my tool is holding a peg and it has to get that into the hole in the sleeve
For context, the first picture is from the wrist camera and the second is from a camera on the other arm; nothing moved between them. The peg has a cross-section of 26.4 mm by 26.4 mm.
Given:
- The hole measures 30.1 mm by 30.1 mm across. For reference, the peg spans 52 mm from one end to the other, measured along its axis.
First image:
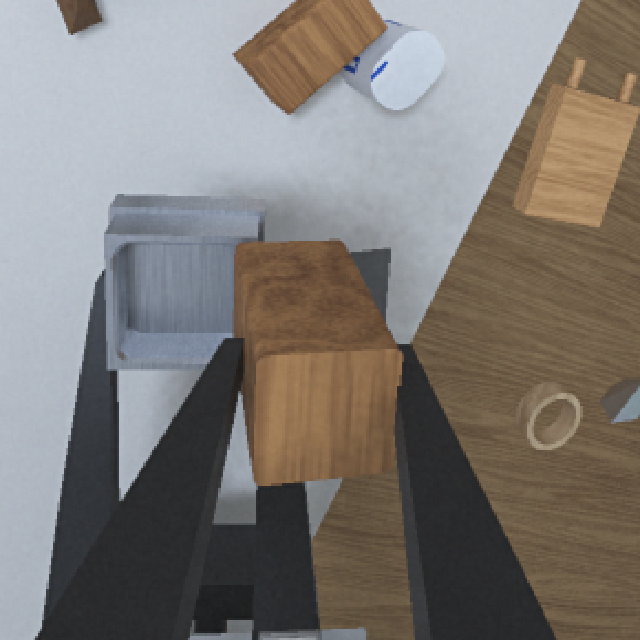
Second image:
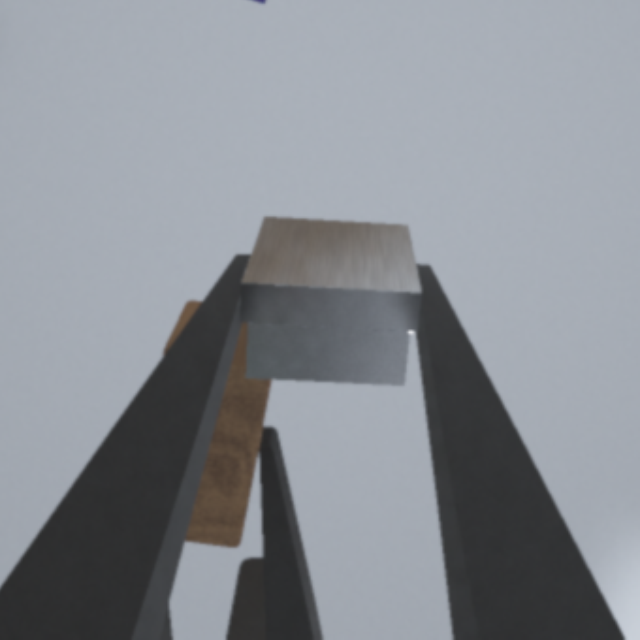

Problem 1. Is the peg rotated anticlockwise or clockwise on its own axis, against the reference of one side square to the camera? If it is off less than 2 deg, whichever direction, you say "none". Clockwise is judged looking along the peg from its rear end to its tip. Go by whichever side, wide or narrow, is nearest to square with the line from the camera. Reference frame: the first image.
Clockwise
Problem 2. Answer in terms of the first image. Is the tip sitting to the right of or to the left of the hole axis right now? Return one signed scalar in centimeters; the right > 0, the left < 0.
2.5
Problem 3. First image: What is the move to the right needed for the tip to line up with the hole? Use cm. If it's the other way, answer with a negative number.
-2.5
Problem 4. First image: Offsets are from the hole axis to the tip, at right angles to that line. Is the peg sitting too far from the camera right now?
No
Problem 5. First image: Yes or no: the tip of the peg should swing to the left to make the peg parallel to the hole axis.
No
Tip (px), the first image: [289, 292]
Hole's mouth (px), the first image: [181, 304]
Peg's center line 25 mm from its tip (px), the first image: [304, 343]
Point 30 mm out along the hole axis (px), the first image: [164, 370]
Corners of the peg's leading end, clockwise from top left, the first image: [234, 242], [345, 239], [340, 338], [232, 344]
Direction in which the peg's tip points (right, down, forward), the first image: [-0.23, -0.28, 0.93]
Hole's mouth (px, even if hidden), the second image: [328, 339]
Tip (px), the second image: [227, 332]
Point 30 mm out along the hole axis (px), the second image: [321, 443]
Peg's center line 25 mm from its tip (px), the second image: [213, 416]
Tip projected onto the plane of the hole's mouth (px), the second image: [227, 324]
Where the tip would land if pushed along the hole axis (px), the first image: [289, 287]
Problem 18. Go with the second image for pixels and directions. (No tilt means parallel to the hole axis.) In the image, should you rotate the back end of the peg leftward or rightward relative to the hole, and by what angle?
Rightward, 7°
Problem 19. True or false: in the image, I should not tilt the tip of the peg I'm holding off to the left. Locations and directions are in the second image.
False
